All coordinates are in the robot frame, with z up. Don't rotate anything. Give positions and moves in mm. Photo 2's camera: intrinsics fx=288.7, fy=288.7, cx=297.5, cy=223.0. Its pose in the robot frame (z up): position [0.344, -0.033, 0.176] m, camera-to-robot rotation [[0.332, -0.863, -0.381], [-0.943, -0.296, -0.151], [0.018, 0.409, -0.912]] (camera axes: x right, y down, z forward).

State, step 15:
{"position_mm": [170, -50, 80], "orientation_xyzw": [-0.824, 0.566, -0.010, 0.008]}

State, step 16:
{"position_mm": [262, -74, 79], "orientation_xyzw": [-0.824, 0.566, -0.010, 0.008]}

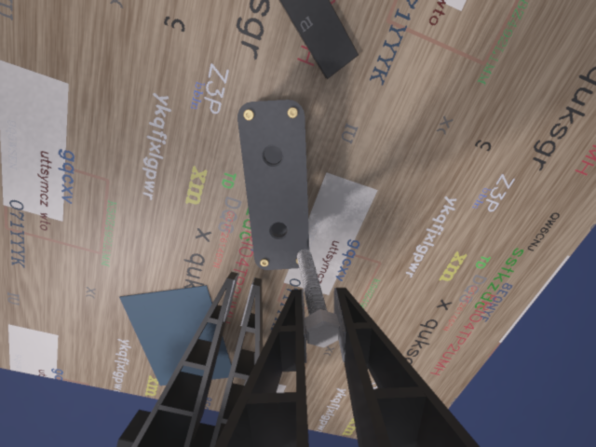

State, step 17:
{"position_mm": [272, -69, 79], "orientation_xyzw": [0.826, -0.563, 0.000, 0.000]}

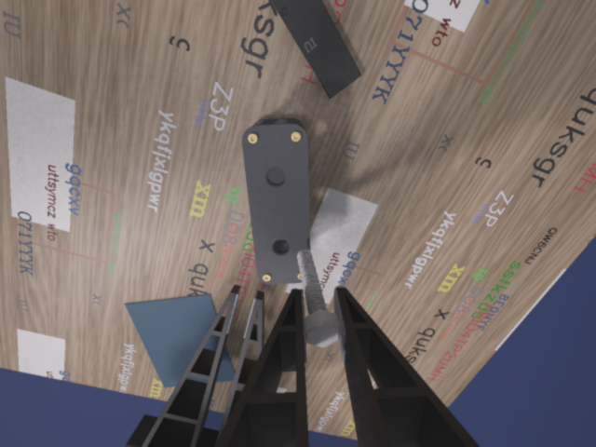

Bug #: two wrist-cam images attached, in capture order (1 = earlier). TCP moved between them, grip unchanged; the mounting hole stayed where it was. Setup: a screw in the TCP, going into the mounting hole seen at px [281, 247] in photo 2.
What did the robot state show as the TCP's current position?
[272, -69, 79]
